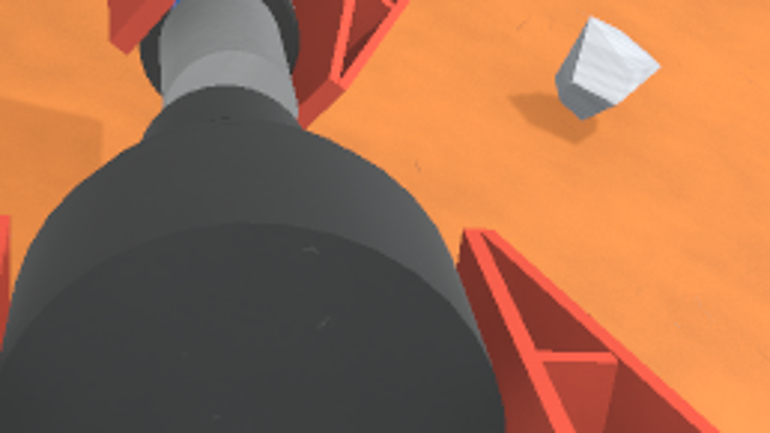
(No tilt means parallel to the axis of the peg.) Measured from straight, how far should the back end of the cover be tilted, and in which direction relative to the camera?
2.1°, away from the camera
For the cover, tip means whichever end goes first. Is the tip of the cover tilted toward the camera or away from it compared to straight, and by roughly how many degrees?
Away from the camera, 2.1°
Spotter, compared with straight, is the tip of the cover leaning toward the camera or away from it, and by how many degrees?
Away from the camera, 2.1°
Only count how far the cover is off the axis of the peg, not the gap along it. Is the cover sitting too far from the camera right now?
Yes
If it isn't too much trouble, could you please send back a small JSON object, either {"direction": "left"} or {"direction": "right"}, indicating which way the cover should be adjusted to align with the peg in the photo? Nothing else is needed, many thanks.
{"direction": "right"}
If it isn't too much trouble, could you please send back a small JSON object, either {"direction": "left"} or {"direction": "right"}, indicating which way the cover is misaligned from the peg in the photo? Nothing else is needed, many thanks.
{"direction": "left"}
